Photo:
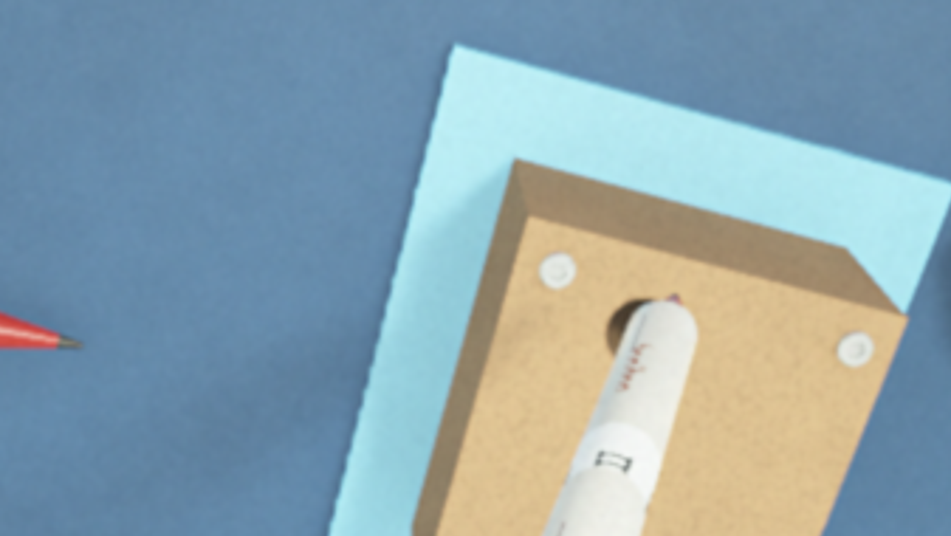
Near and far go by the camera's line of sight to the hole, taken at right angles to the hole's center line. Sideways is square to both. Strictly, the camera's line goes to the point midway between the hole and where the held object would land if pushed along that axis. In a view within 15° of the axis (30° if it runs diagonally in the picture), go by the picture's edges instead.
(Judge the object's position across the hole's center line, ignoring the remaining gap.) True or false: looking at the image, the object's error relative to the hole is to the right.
True

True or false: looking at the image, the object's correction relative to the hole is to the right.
False

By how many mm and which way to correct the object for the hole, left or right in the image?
5.6 mm left

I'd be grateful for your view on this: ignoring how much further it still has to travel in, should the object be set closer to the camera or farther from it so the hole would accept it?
farther

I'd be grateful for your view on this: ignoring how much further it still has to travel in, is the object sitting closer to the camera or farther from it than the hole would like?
closer

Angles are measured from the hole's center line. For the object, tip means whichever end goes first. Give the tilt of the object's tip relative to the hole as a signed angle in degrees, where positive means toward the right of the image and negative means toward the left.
+12°
